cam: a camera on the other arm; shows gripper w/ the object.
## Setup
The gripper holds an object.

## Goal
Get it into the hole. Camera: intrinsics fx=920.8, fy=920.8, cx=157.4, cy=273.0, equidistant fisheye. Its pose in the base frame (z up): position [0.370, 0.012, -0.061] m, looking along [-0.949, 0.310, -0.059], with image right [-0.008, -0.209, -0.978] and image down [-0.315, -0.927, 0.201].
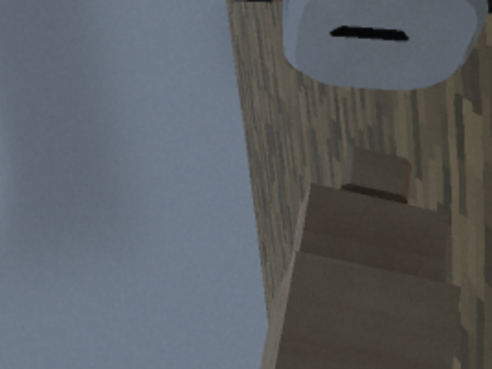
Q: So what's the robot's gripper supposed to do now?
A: Tilt the object's back end 8 degrees right and 2 degrees away from the camera, pivoting on its tip. Roll it 3 degrees counterclockwise, as seen from its back end. Move the object 0.6 mm left and 11.5 mm towards the camera. Then guide it straight in.
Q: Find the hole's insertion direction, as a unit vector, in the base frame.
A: [0.00, 0.96, -0.27]
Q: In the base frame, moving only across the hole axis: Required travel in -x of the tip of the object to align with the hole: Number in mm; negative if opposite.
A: -11.1
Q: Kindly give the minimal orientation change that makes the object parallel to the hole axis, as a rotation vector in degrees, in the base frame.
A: [8, 0, 0]
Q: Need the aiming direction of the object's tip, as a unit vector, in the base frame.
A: [-0.01, 0.91, -0.41]
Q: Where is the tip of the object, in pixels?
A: (380,154)
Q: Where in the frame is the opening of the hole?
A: (370,33)
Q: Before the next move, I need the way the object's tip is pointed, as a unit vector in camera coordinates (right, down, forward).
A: [0.21, -0.93, 0.31]
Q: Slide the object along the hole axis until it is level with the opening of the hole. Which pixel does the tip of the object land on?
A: (377,85)
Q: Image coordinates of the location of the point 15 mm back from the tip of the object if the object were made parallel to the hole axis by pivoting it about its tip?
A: (382,276)
